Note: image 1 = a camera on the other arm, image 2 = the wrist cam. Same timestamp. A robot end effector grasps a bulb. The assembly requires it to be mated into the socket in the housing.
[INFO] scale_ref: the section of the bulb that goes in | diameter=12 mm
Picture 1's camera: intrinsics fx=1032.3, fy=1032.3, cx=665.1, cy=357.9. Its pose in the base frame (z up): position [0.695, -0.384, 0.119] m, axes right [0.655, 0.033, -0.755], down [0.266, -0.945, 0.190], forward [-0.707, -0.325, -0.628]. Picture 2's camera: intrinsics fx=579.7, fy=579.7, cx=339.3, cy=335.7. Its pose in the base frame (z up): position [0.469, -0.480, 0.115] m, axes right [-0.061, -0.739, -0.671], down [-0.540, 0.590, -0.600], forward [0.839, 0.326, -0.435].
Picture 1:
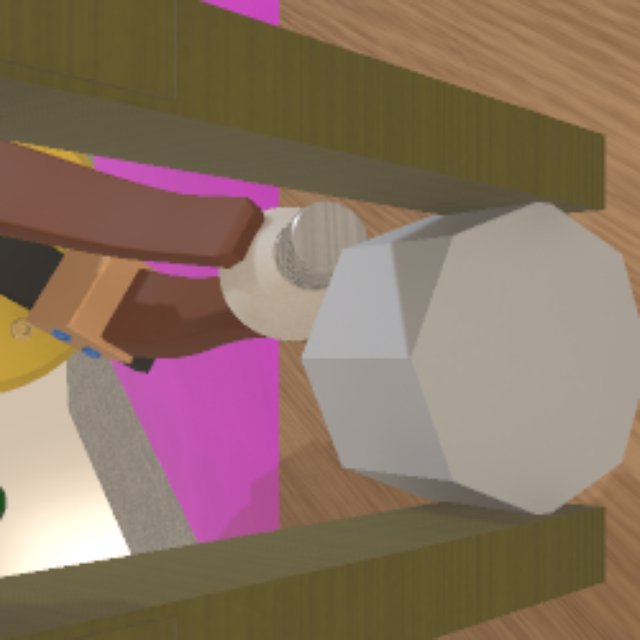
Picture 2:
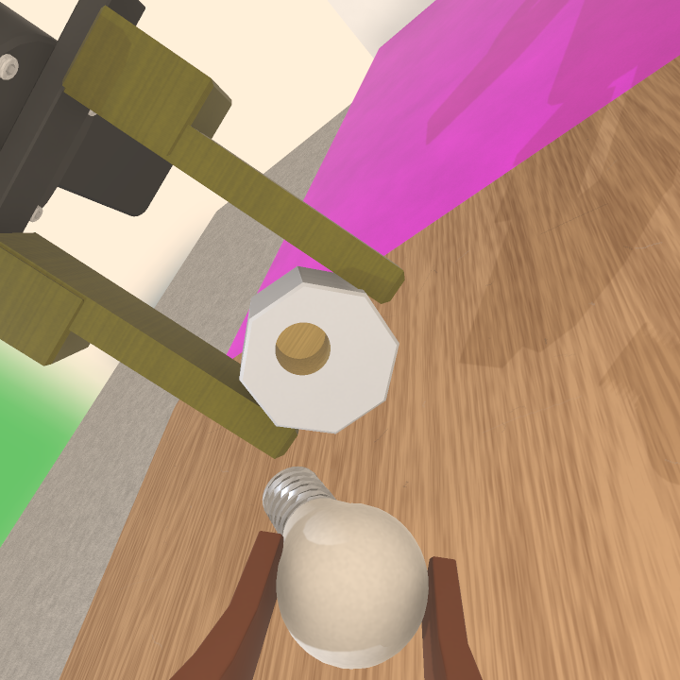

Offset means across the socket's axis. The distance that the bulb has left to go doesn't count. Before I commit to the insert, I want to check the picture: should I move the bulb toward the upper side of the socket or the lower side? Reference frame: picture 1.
Move it toward the lower side in the picture.

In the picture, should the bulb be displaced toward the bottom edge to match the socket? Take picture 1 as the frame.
Yes

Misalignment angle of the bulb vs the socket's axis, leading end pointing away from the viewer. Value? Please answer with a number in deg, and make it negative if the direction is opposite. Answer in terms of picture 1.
-16

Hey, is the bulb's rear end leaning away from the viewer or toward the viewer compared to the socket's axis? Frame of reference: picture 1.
Away

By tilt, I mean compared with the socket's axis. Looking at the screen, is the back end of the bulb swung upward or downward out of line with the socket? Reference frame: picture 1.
downward

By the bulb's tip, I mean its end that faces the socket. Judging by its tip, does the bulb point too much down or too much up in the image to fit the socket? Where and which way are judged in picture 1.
up

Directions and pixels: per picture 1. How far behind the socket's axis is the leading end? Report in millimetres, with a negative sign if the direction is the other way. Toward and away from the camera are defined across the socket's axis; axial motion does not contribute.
9.3

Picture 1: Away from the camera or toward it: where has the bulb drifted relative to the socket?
Away from it
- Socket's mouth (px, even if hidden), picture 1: [396, 362]
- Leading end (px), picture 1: [331, 237]
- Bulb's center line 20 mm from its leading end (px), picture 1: [299, 266]
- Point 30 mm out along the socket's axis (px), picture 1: [277, 362]
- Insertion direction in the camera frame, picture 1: [0.76, 0.00, -0.65]
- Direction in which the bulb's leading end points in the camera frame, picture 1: [0.53, -0.15, -0.83]
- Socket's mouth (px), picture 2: [303, 349]
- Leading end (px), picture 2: [290, 492]
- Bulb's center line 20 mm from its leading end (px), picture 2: [335, 557]
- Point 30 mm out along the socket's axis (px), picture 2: [313, 400]
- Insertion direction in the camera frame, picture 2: [-0.13, -0.28, 0.95]
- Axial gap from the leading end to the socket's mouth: 27.6 mm
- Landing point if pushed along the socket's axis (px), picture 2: [285, 430]
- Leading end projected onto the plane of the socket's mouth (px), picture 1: [442, 221]

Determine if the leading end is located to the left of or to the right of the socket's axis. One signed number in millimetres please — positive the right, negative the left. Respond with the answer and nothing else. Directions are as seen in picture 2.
-6.5

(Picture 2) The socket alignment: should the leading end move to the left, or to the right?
Right
